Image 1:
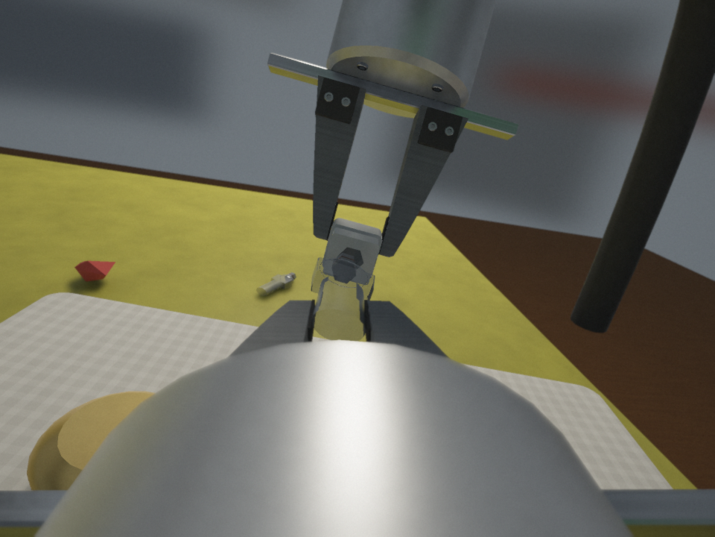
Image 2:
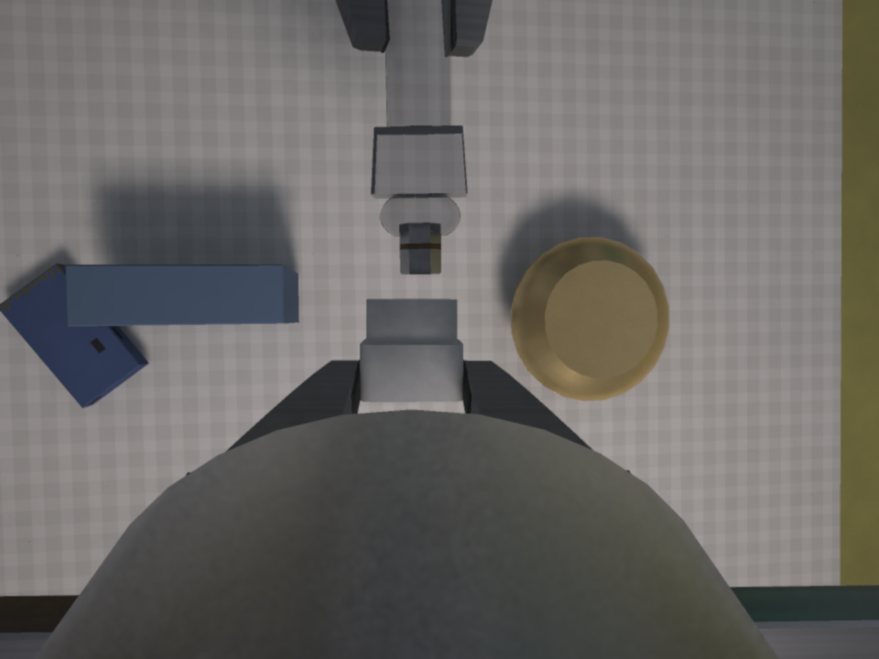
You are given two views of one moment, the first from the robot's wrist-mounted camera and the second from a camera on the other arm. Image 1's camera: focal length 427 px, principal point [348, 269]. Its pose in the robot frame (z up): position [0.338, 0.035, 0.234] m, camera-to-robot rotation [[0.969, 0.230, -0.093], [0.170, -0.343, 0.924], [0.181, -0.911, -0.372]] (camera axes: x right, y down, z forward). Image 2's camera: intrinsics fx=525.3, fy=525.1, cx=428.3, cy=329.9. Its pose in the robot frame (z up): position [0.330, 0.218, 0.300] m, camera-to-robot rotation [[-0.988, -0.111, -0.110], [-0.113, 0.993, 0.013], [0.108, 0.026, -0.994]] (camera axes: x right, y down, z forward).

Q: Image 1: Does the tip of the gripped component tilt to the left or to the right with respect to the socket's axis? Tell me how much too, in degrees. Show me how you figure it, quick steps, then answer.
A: Tip at [344, 263]
50 mm back along its center line: [340, 304]
If it were straight, that would be at [335, 313]
The difference has a component of 3.8 px to the right
At about 3.12 px/mm, that's 3.8 / 3.12 = 1.2 mm
Its back end leans asin(1.2 / 50) = 1° that way, so its tip points to the left
Final answer: Left, 1 deg

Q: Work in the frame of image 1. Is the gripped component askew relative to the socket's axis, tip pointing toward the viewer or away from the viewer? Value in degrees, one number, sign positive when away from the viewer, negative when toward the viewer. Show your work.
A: If it were straight, the gripped component would be seen about 19° from end-on
It's seen about 15° from end-on
Its back end leans 19 - 15 = 4° toward the viewer, so its tip points away from the viewer
Final answer: +4

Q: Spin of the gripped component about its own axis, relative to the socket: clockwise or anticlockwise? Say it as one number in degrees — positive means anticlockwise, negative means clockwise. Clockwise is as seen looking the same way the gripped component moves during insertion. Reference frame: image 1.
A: -3
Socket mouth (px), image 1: [350, 259]
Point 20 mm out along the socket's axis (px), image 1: [348, 275]
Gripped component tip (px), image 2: [420, 274]
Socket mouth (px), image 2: [411, 299]
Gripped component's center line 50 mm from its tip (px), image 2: [418, 64]
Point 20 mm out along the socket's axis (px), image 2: [412, 218]
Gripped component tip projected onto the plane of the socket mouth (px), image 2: [420, 299]
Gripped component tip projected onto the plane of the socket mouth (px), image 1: [345, 259]

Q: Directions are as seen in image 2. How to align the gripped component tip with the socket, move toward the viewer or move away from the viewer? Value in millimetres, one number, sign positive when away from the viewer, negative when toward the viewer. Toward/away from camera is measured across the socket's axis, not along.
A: -0.5
